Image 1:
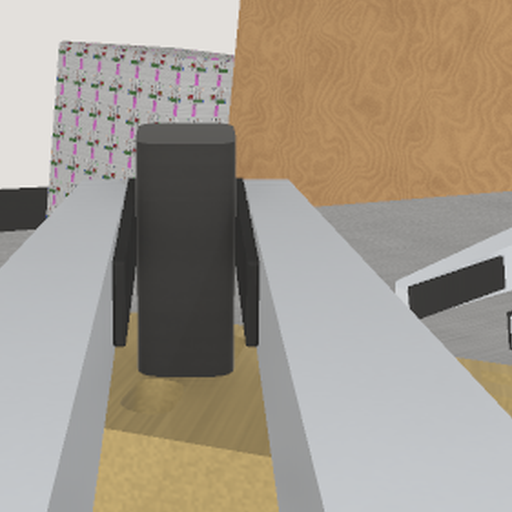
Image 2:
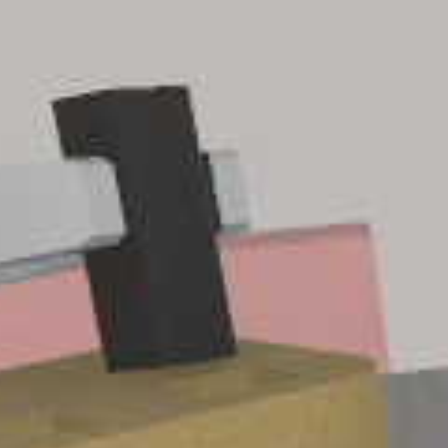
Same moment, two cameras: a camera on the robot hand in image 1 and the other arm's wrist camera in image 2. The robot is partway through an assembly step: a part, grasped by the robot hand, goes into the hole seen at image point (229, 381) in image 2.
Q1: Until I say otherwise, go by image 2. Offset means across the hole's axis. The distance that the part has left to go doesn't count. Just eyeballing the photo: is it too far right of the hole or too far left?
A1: It's too far left.

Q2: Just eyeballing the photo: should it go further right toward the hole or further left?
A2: It should go further right.

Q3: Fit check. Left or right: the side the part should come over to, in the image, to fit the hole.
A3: Right

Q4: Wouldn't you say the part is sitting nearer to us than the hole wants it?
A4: No

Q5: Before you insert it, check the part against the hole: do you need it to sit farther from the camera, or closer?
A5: Closer

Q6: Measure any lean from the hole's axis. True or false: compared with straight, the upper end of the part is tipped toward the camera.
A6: False

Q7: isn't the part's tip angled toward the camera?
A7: yes

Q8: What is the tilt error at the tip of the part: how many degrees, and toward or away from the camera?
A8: 8° toward the camera
